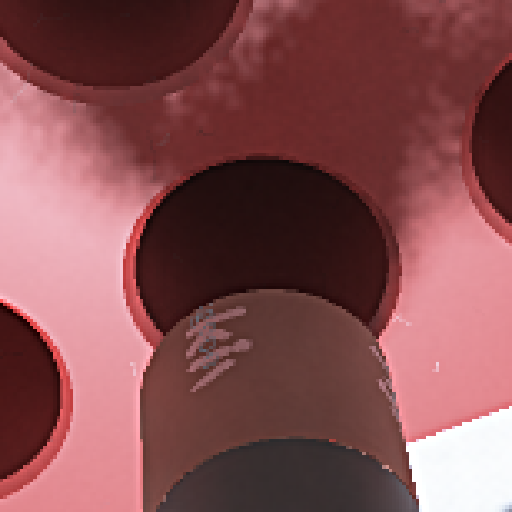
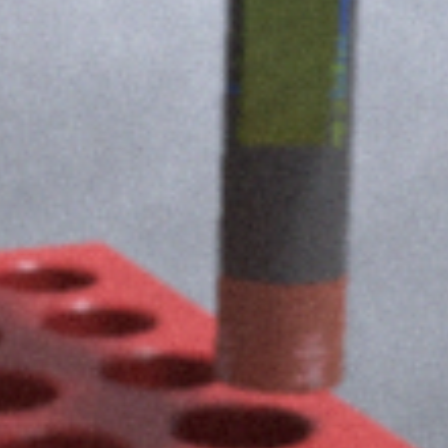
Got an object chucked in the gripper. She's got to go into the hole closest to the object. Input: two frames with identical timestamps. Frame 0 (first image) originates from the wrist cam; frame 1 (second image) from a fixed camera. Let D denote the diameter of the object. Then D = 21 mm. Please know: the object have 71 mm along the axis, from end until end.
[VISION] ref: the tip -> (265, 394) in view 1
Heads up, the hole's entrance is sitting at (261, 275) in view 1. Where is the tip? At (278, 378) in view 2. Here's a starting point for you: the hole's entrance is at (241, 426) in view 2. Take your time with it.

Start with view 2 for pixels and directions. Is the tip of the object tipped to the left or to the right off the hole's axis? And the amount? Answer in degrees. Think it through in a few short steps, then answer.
Tip at (278, 378)
30 mm back along its center line: (285, 195)
If it were straight, that would be at (285, 197)
The difference has a component of 0.4 px to the left
At about 6.27 px/mm, that's 0.4 / 6.27 = 0.1 mm
Its back end leans asin(0.1 / 30) = 0° that way
Answer: 0 degrees
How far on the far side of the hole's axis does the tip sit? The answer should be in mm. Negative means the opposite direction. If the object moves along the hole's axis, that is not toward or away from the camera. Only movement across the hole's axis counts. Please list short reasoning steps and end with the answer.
View 2: tip at (278, 378), hole at (241, 426)
View 1: tip at (265, 394), hole at (261, 275)
Let g be the gap along the axis, d the offset away from view 2's camera, and s the offset to the right in view 2
s ≈ 5.7 mm
In view 2 it looks 7.8 mm out along the axis: 0.94 g + 0.34 d = 7.8
In view 1 it looks -0.1 mm across the axis (right is positive): 1.0 d - 0.09 s = -0.1
Solving: g = 8.1 mm, d = 0.4 mm
Answer: +0.4
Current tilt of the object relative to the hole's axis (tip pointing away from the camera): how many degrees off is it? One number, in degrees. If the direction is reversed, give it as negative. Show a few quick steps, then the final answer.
If it were straight, the object would be seen about 71° from end-on
It's seen about 74° from end-on
Its back end leans 74 - 71 = 3° further from the camera, so its tip points nearer to the camera
Answer: -3
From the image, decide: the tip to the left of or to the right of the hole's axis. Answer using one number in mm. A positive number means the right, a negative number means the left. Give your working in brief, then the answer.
Tip at (278, 378), hole at (241, 426)
Gap along the axis ≈ 8.2 mm
Pushed straight in, it lands at (276, 426)
Its miss has a component of 35.1 px to the right
Scale that way ≈ 6.17 px/mm
Offset = 35.1 / 6.17 = 5.7 mm
Answer: +5.7
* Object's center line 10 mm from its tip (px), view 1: (276, 479)
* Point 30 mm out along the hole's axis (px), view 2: (247, 247)
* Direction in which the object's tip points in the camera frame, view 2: [-0.04, 0.99, 0.11]
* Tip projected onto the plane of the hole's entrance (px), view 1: (263, 331)
